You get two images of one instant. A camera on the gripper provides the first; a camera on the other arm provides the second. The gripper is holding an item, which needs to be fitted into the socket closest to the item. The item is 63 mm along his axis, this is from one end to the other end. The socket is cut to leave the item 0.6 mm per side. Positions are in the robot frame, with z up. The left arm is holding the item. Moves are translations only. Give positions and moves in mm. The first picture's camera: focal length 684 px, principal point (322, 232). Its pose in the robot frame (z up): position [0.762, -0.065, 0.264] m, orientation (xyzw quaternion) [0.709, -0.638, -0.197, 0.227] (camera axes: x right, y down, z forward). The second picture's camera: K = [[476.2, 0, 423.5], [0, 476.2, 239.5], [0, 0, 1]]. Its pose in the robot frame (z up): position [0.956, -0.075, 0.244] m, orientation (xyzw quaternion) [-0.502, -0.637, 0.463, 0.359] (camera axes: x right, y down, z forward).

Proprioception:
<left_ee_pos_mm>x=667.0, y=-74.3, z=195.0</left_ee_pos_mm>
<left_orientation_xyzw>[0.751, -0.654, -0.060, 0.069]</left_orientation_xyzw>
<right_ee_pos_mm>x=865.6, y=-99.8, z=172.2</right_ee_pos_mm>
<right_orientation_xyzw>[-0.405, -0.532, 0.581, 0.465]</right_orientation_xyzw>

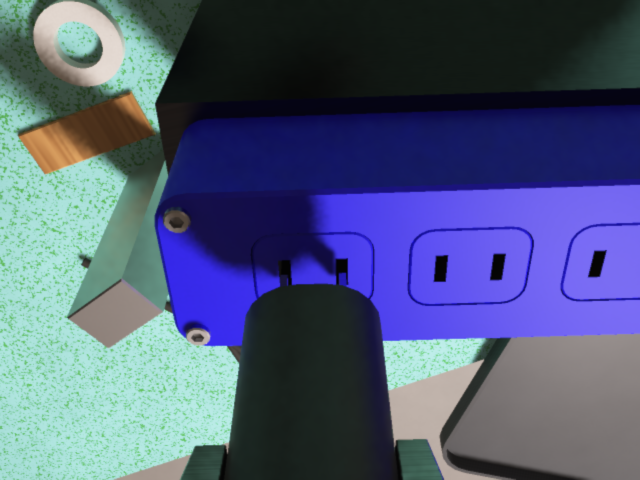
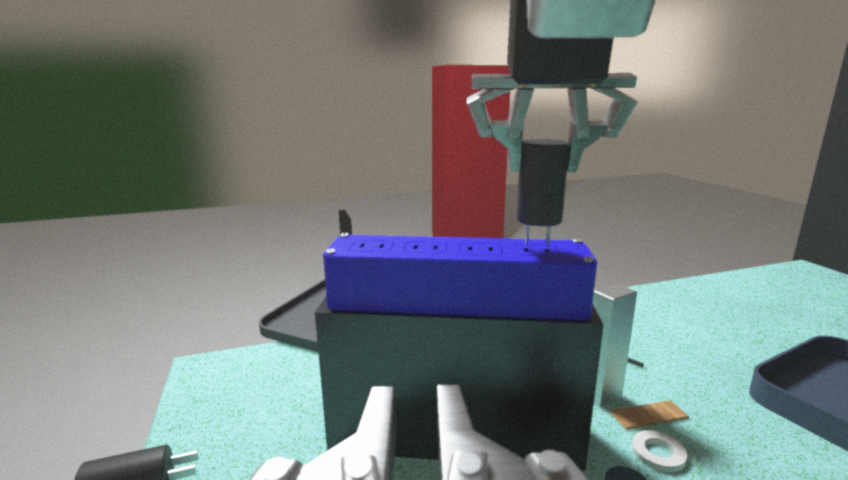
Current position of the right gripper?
x=865.6, y=-99.8, z=172.2
